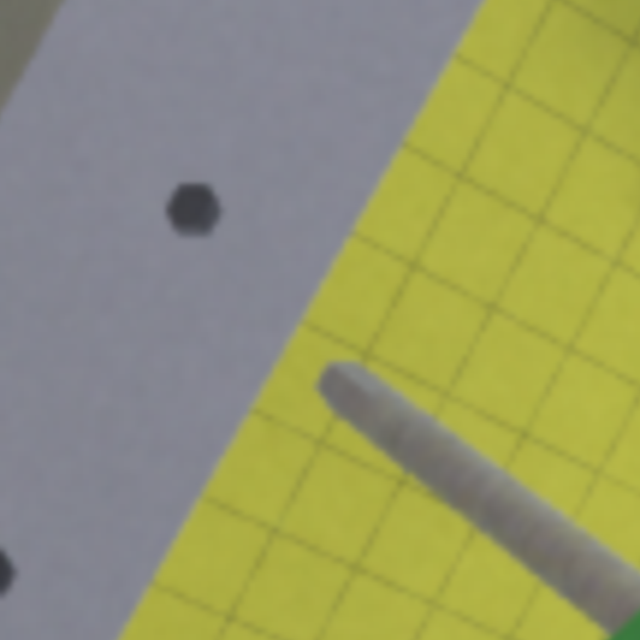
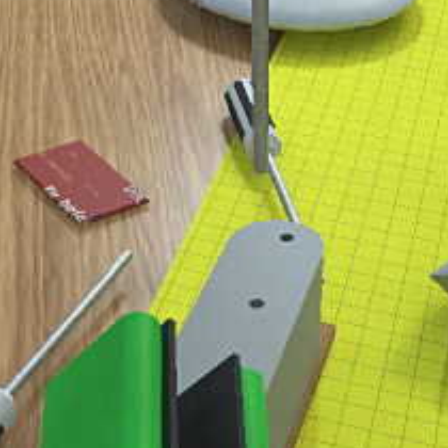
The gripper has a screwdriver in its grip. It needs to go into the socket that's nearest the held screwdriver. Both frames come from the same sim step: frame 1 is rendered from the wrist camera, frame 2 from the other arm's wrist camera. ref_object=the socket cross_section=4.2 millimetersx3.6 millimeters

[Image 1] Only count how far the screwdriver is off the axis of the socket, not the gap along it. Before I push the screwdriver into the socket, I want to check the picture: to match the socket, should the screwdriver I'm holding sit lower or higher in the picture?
higher
